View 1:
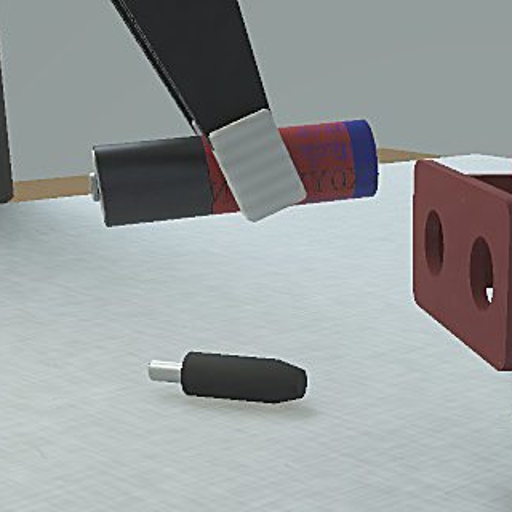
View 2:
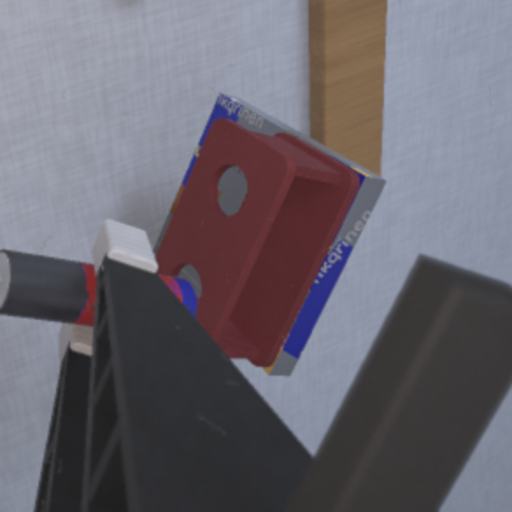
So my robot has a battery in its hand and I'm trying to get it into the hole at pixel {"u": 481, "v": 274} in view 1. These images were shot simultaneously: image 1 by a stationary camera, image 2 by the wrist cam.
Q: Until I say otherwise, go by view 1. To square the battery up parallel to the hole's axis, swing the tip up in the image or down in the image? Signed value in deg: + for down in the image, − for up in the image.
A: 5

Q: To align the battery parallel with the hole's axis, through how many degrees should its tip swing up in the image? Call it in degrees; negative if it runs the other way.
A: -5

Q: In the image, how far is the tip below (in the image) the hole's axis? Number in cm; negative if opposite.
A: -2.23

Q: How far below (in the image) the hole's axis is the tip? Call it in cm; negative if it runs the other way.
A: -2.23
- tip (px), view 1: [370, 158]
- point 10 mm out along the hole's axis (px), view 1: [431, 276]
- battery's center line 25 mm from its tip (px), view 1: [237, 172]
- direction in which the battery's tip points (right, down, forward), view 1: [0.95, -0.17, 0.27]
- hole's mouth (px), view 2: [183, 288]
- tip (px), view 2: [180, 307]
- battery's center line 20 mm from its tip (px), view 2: [111, 297]
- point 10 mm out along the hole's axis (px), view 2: [156, 285]
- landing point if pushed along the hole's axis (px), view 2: [240, 312]
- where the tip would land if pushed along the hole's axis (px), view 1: [471, 157]

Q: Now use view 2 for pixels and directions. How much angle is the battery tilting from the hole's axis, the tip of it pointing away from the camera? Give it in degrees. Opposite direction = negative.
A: -4

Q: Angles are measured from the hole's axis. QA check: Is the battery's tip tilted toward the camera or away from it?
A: The tip is tilted 4° toward the camera.

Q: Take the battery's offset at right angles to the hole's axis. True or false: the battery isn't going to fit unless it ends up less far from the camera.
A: False

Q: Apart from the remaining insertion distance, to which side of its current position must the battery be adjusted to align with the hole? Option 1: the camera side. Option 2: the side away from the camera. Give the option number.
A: 2
